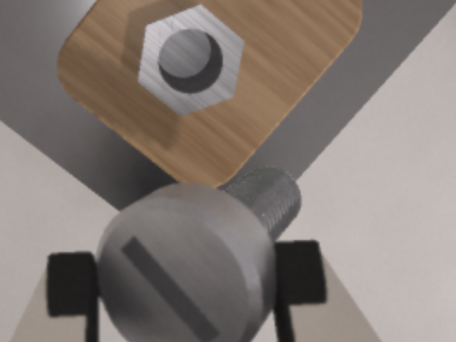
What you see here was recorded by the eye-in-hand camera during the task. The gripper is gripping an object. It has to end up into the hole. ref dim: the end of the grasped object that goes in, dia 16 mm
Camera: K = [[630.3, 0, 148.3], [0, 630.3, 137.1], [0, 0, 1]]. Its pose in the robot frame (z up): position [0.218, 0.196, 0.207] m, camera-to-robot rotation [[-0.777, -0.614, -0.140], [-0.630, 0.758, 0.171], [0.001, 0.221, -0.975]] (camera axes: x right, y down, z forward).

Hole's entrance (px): (190, 61)
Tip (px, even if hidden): (270, 196)
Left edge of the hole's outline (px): (158, 61)
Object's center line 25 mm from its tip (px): (236, 227)
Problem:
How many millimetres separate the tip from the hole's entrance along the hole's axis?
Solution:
Hard to tell from nearly end-on: roughly 11 to 28 mm. A look from the side would help.
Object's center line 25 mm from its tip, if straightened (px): (293, 233)
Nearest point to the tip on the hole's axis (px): (194, 67)
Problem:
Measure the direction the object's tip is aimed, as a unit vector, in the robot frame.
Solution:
[-0.36, -0.27, -0.89]
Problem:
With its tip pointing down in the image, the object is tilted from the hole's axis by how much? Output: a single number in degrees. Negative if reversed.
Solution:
1
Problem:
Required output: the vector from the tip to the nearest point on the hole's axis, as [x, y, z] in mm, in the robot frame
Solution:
[34.6, -12.3, 0.0]
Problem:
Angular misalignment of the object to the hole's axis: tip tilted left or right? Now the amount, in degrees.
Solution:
27 degrees right
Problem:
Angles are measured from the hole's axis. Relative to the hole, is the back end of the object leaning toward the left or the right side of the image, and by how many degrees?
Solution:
Toward the left side, 27 degrees
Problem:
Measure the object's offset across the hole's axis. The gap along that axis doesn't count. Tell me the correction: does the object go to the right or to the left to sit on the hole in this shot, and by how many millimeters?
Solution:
To the left, 19 millimeters
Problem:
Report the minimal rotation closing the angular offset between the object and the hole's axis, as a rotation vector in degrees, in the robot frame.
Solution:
[16, -22, 0]
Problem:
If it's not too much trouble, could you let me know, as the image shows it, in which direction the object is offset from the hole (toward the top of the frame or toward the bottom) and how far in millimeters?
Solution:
Toward the bottom of the frame, 31 mm
